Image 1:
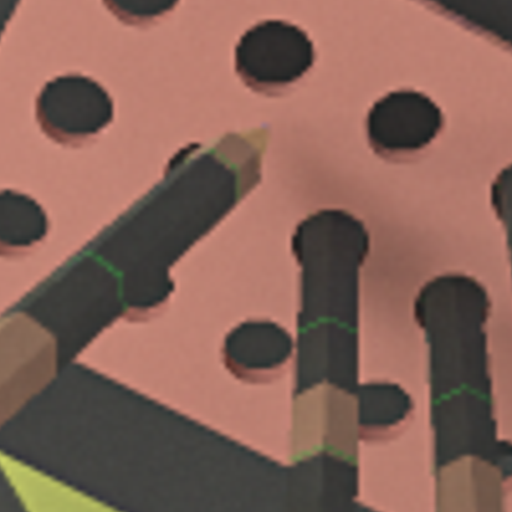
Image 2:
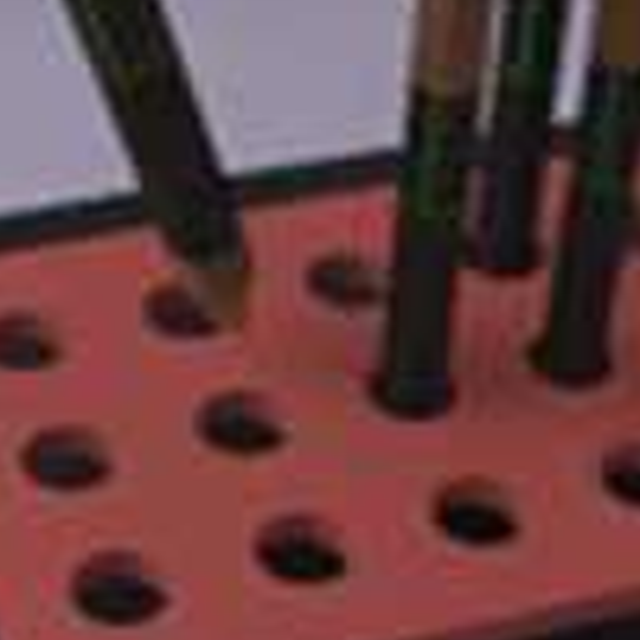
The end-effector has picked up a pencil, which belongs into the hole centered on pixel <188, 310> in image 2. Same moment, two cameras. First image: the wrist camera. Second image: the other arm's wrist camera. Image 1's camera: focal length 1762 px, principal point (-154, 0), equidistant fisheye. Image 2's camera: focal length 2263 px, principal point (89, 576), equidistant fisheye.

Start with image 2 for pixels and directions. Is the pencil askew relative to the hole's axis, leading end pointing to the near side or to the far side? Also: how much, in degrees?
far side, 14°

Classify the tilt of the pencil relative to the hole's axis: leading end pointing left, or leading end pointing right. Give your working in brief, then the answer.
Leading end at (244, 340)
50 mm back along its center line: (152, 102)
If it were straight, that would be at (259, 29)
The difference has a component of 104.3 px left
At about 8.43 px/mm, that's 104.3 / 8.43 = 12.4 mm
Its rear end leans asin(12.4 / 50) = 14° that way, so its leading end points right
So: right

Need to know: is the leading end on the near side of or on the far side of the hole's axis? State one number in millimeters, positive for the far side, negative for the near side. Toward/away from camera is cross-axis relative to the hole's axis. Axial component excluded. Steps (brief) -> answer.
Image 2: leading end at (244, 340), hole at (188, 310)
Image 1: leading end at (269, 128), hole at (274, 58)
Let g be the gap along the axis, d the offset away from image 2's camera, and s the offset to the right in image 2
s ≈ 7.7 mm
In image 2 it looks -3.9 mm out along the axis: 0.76 g + 0.65 d - 0.01 s = -3.9
In image 1 it looks 10.9 mm out along the axis: 0.36 g - 0.67 d + 0.65 s = 10.9
Solving: g = 1.7 mm, d = -7.9 mm
So: -7.9
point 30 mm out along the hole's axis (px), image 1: (267, 136)
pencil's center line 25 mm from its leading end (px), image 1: (204, 187)
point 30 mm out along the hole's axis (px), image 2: (193, 133)
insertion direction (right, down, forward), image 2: [0.01, 0.68, 0.73]
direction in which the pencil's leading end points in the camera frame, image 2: [0.27, 0.48, 0.84]
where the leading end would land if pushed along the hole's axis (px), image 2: (243, 350)
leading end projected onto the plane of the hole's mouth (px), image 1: (269, 123)
